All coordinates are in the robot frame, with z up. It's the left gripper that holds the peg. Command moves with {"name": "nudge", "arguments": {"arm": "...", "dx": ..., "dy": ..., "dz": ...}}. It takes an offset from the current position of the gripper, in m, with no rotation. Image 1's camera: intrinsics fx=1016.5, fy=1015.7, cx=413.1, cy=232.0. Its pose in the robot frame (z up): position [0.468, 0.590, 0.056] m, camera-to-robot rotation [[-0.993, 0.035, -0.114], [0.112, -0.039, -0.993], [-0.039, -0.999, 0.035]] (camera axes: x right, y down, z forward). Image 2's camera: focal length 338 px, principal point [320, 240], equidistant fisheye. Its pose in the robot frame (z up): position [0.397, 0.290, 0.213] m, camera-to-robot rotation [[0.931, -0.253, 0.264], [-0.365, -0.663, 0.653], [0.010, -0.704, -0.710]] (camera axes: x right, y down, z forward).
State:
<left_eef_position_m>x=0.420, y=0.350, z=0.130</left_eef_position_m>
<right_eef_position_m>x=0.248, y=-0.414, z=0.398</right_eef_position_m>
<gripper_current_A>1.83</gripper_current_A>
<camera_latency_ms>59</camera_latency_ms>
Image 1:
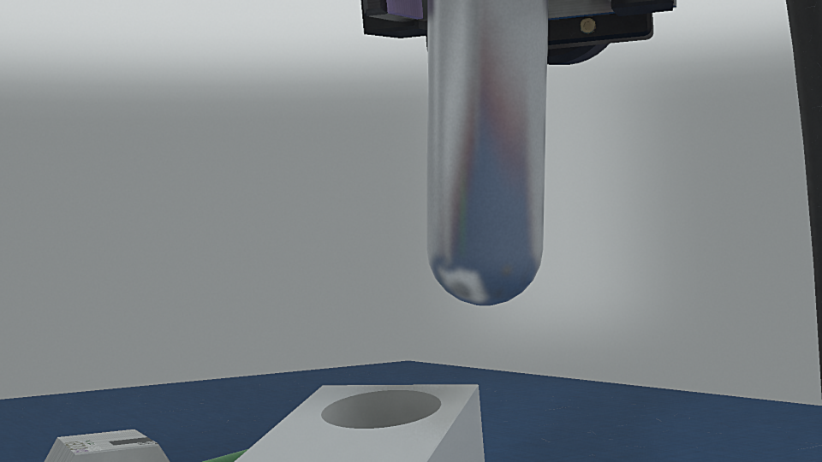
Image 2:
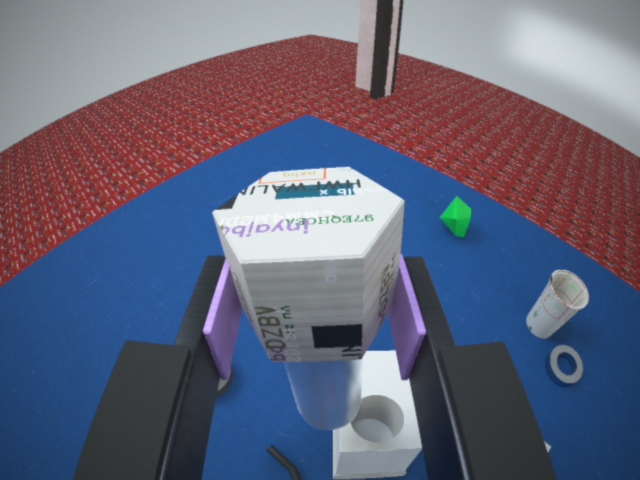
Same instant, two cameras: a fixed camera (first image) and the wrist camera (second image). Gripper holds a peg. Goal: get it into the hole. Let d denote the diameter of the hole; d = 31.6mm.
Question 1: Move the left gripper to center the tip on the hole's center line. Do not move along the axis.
{"name": "nudge", "arguments": {"arm": "left", "dx": 0.029, "dy": -0.003, "dz": -0.001}}
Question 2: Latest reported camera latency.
59 ms
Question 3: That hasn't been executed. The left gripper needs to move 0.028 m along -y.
{"name": "nudge", "arguments": {"arm": "left", "dx": 0.000, "dy": -0.028, "dz": 0.000}}
